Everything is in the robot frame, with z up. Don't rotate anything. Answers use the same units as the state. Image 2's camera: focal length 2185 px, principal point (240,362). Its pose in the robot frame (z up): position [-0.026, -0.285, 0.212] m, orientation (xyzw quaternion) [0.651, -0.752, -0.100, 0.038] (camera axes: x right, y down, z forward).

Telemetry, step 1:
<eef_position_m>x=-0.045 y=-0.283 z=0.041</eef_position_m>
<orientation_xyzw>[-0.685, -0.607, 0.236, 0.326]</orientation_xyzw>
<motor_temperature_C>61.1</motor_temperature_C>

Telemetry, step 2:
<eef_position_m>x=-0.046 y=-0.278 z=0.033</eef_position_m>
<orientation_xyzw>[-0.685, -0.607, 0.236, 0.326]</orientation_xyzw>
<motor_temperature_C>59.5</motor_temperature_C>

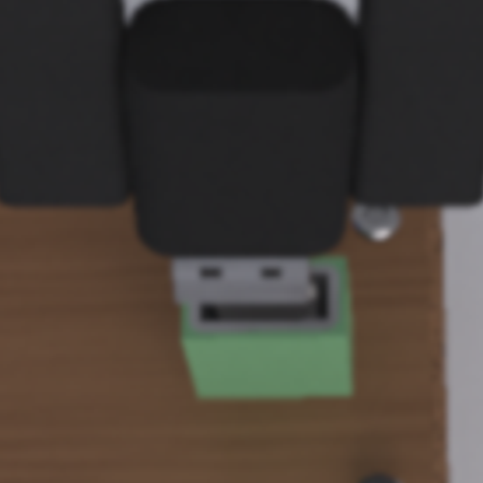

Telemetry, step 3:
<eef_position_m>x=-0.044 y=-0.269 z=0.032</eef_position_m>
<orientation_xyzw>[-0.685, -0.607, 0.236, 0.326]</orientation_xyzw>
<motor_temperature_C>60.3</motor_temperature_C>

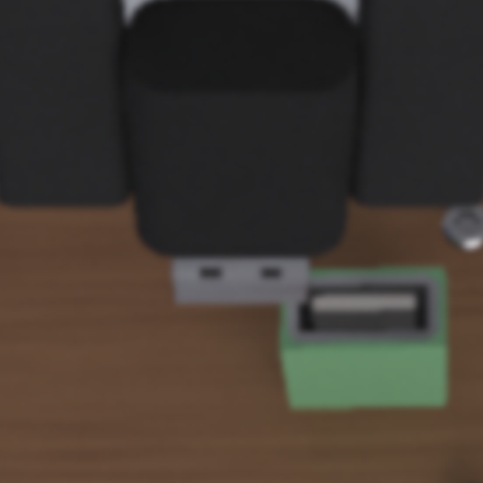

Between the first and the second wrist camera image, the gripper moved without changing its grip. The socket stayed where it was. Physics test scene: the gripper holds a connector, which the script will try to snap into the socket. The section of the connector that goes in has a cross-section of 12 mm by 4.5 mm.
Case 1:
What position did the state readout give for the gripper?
x=-0.044 y=-0.269 z=0.032
